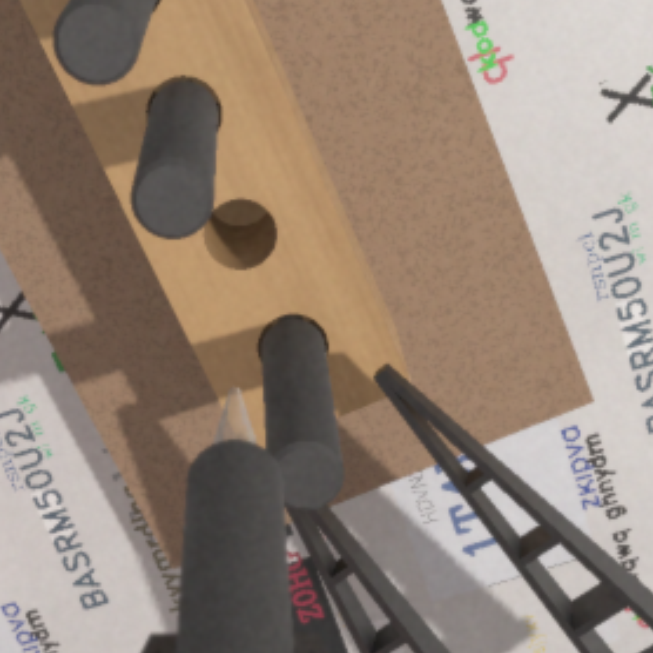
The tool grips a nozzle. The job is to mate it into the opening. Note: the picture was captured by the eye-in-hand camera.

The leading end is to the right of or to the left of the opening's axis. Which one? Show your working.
Leading end at (234, 391), opening at (240, 234)
Gap along the axis ≈ 74.0 mm
Pushed straight in, it lands at (234, 251)
Its miss has a component of 5.8 px left
Scale that way ≈ 4.93 px/mm
Offset = 5.8 / 4.93 = 1.2 mm
So: Left
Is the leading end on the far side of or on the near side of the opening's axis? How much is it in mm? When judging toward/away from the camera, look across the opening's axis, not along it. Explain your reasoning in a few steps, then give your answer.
Leading end at (234, 391), opening at (240, 234)
Gap along the axis ≈ 74.0 mm
Pushed straight in, it lands at (234, 251)
Its miss has a component of 16.5 px to the far side
Scale that way ≈ 4.76 px/mm
Offset = 16.5 / 4.76 = 3.5 mm
So: 3.5 mm to the far side
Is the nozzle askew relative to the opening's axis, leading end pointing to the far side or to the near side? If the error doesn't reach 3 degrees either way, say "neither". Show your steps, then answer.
Leading end at (234, 391)
50 mm back along its center line: (234, 543)
If it were straight, that would be at (234, 543)
The difference has a component of 0.0 px to the near side
At about 6.88 px/mm, that's 0.0 / 6.88 = 0.0 mm
Its rear end leans asin(0.0 / 50) = 0° that way
So: neither
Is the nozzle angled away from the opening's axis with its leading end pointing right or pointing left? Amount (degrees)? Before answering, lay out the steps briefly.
Leading end at (234, 391)
50 mm back along its center line: (234, 543)
If it were straight, that would be at (234, 543)
The difference has a component of 0.0 px left
At about 7.82 px/mm, that's 0.0 / 7.82 = 0.0 mm
Its rear end leans asin(0.0 / 50) = 0° that way
So: 0 degrees
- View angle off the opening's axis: 17 degrees
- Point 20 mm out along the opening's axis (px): (240, 265)
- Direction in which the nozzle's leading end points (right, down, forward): [0.00, -0.42, 0.91]
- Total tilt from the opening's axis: 0 degrees
